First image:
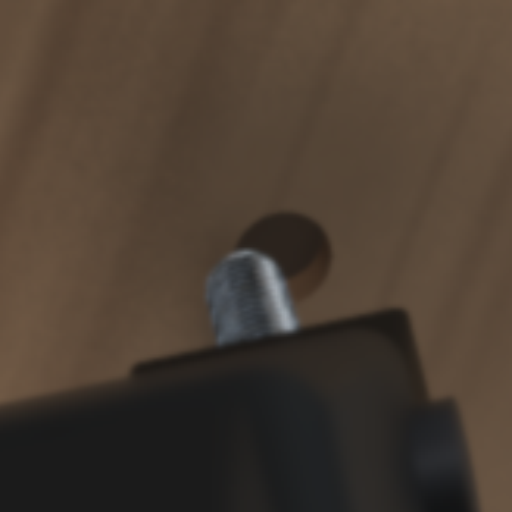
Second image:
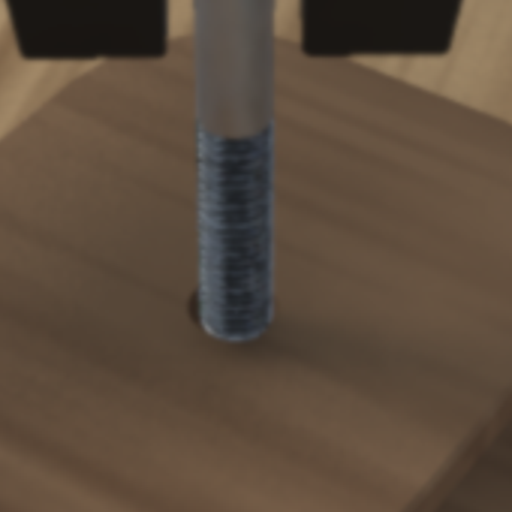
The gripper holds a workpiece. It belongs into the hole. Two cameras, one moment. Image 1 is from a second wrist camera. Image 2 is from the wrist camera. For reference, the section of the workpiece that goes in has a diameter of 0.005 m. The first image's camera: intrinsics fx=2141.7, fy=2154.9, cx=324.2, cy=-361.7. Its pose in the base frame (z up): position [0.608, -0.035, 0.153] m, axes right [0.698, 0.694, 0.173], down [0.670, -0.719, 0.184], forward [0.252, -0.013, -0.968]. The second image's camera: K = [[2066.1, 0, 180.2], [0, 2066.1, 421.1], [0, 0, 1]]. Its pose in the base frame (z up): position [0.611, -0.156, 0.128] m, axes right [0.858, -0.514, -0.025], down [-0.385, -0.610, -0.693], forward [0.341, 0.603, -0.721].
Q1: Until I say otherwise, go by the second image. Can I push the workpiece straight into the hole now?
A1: Not yet. Shift the workpiece 2.7 mm away from the camera. Then push it straight in.
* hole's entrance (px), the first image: (282, 259)
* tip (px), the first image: (244, 286)
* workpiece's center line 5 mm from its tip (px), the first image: (255, 325)
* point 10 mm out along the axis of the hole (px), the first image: (308, 339)
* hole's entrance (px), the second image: (233, 306)
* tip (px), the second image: (236, 318)
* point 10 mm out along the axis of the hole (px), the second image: (232, 195)
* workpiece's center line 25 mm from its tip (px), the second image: (234, 13)
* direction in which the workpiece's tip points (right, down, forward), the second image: [0.02, 0.69, 0.72]
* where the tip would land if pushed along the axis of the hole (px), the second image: (236, 333)
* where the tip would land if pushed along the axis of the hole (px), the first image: (241, 275)
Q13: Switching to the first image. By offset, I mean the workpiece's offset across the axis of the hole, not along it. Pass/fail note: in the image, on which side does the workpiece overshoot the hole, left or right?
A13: Left
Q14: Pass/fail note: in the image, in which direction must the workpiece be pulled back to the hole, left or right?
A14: Right
